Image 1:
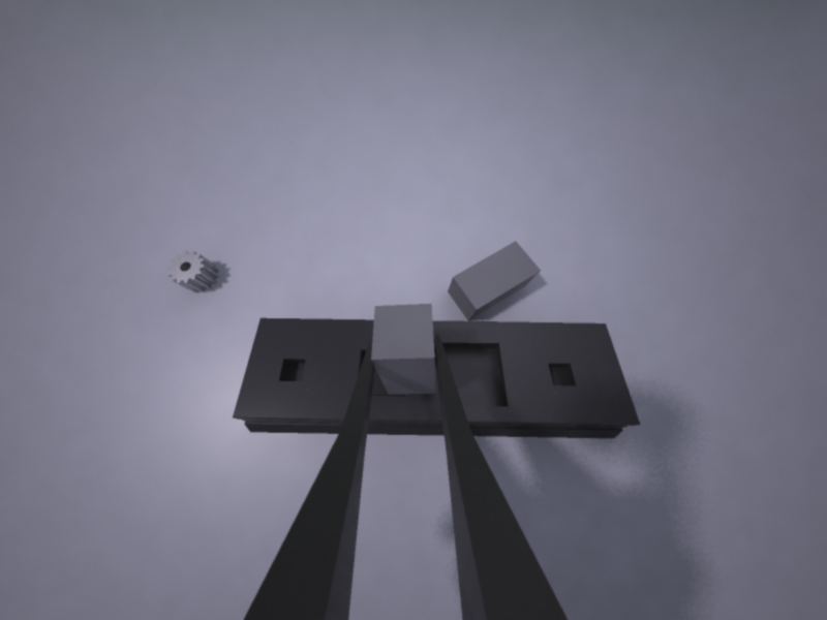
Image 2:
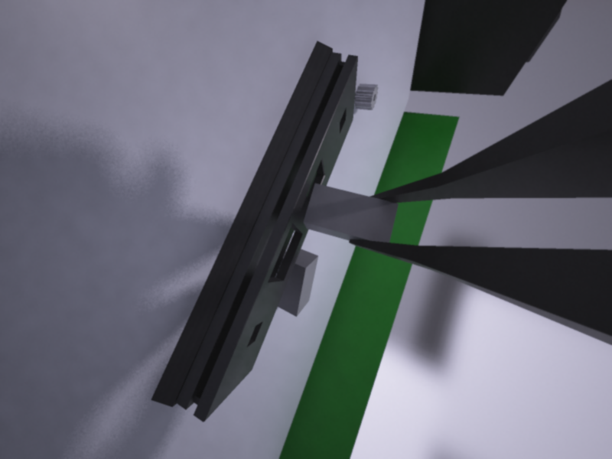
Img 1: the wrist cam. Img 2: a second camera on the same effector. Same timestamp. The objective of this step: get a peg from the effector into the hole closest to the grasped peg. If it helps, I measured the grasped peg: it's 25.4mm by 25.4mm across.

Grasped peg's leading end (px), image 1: (411, 371)
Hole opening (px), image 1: (382, 371)
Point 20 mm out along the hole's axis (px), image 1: (379, 360)
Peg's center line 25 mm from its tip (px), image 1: (407, 353)
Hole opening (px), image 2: (316, 184)
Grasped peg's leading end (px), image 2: (310, 207)
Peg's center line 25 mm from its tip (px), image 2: (347, 217)
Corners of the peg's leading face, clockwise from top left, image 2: (315, 183), (316, 195), (306, 228), (303, 222)
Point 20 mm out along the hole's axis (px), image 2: (344, 193)
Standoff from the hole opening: 2 mm
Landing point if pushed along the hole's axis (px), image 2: (307, 206)
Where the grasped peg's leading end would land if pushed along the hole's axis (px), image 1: (411, 372)
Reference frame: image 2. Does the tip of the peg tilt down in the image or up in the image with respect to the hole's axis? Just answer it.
Down
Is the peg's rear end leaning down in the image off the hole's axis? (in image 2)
No
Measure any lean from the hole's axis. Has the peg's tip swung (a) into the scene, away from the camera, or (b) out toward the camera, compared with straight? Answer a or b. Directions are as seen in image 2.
b
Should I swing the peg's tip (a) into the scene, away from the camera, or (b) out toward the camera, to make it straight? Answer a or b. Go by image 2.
a
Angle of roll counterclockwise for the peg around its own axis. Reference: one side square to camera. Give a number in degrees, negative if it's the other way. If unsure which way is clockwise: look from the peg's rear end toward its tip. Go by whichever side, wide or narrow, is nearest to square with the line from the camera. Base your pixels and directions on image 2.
-13
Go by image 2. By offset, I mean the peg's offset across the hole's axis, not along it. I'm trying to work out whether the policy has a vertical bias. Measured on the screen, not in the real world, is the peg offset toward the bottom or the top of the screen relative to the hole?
Bottom
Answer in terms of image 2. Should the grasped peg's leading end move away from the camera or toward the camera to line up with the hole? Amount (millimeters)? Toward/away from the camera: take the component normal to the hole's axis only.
Away, 5 mm
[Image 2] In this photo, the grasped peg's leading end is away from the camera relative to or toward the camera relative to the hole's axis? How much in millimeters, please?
Toward, 5 mm
